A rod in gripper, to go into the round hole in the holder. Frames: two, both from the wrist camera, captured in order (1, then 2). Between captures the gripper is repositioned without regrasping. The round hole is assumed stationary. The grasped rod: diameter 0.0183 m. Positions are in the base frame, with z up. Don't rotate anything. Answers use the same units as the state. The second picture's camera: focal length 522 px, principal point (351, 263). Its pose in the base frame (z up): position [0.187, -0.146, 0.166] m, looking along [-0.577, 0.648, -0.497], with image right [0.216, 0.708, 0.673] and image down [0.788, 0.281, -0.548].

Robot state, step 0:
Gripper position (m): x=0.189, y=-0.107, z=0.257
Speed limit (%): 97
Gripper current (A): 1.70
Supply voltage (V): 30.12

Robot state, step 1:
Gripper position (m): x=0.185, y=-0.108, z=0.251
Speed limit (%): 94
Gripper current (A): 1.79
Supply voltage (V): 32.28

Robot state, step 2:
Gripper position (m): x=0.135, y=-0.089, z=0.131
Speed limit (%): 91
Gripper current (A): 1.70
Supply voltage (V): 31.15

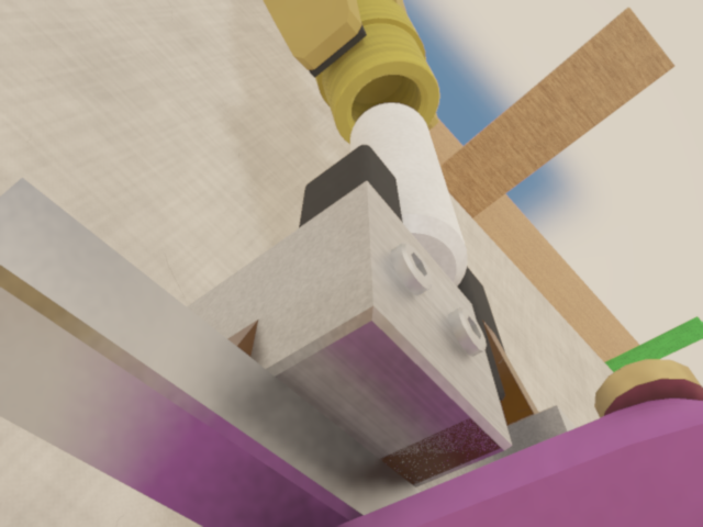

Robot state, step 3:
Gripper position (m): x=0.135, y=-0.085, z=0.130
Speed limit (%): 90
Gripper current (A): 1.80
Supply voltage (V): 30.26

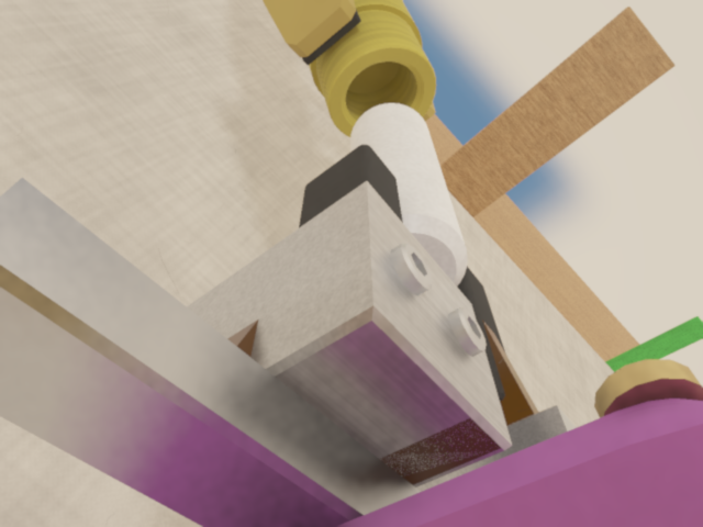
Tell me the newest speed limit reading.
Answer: 90%
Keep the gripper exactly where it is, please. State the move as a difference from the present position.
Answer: x=0.000, y=0.000, z=0.000
